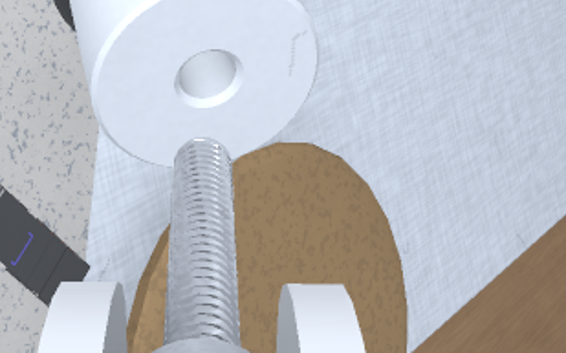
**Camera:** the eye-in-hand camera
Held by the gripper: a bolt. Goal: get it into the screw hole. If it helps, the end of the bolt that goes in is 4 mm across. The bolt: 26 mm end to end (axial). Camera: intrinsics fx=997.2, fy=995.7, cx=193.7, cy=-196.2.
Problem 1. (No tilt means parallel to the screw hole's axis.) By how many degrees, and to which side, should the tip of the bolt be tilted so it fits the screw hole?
9° to the left

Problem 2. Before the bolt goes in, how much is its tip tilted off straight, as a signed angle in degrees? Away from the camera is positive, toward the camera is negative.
+18°

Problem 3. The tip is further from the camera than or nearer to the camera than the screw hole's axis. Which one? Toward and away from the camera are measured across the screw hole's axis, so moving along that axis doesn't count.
Nearer

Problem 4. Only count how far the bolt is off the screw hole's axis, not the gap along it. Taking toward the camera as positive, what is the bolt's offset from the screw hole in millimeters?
2.6 mm

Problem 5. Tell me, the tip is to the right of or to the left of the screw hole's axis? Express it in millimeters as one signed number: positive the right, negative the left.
-2.5

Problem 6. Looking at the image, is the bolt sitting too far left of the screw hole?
Yes

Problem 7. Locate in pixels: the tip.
(202, 163)

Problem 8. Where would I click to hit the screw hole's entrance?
(209, 79)

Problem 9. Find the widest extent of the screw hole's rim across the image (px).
59

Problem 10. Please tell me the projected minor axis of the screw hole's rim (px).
45

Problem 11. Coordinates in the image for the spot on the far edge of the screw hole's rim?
(216, 100)

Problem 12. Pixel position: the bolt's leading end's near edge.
(195, 137)

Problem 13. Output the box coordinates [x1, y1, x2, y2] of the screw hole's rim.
[180, 55, 237, 102]

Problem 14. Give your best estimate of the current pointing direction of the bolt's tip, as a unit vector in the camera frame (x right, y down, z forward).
[0.01, -0.17, 0.99]

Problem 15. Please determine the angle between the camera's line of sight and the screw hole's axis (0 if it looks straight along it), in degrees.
42

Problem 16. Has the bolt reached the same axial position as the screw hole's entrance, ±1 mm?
No

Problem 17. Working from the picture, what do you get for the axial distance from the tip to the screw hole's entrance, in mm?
10.3

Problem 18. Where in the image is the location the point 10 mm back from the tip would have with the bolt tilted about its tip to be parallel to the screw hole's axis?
(244, 285)

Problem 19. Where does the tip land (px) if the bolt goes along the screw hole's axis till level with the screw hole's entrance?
(170, 66)
